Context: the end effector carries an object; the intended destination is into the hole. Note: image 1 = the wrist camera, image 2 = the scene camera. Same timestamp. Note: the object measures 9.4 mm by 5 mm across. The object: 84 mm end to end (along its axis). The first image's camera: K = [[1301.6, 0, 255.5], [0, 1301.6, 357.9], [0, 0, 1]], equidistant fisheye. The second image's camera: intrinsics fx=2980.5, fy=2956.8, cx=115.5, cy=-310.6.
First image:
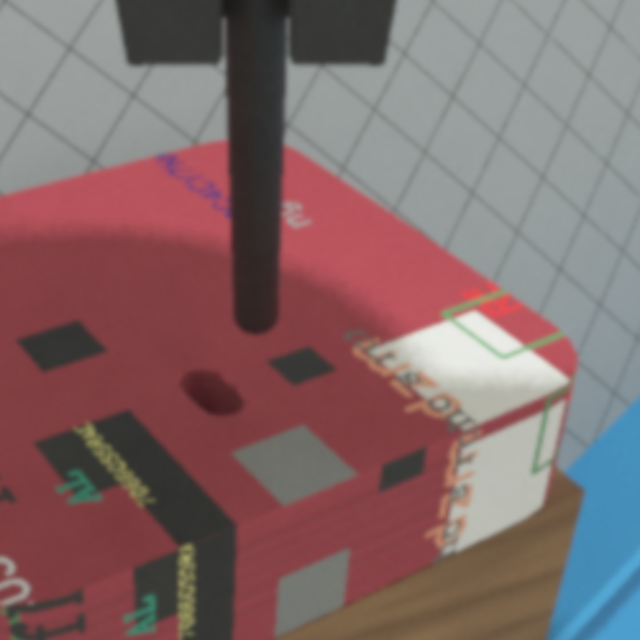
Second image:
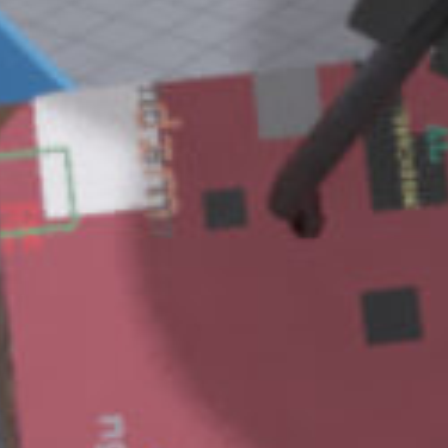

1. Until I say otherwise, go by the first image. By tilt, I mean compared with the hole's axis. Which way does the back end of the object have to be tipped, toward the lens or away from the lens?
Away from the lens
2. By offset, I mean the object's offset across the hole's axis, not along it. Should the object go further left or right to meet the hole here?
left
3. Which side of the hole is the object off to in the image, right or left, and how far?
Right, 4.7 mm
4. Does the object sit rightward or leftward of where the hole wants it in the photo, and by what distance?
Rightward, 4.7 mm
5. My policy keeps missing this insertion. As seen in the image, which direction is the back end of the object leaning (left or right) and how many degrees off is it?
Left, 1.7 degrees
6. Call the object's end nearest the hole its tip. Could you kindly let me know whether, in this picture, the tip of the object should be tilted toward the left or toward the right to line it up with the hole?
The tip should be tilted toward the left.
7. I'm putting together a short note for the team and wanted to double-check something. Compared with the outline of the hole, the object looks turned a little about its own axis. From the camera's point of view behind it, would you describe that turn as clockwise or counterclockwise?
Clockwise
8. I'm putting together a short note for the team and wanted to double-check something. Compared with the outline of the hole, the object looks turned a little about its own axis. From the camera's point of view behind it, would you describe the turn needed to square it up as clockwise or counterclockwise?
Counterclockwise
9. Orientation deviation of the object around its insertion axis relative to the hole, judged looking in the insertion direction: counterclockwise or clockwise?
clockwise
